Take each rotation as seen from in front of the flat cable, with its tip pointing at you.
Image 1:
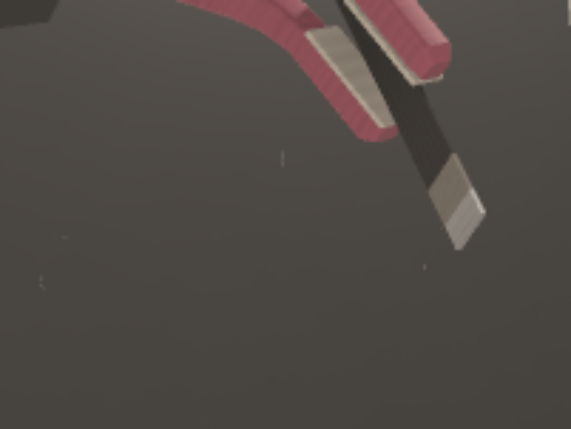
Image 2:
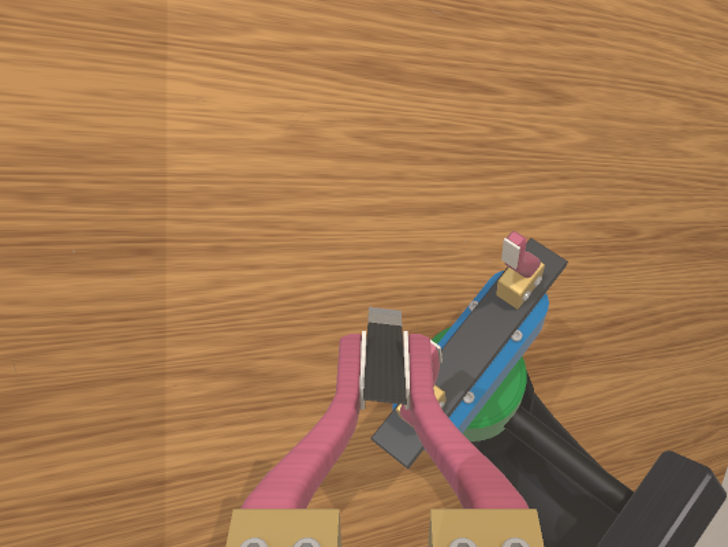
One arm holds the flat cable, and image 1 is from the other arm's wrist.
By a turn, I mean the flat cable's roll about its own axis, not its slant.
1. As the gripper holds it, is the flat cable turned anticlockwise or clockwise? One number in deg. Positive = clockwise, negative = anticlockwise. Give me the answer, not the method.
-7.0
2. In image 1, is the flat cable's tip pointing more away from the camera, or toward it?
toward
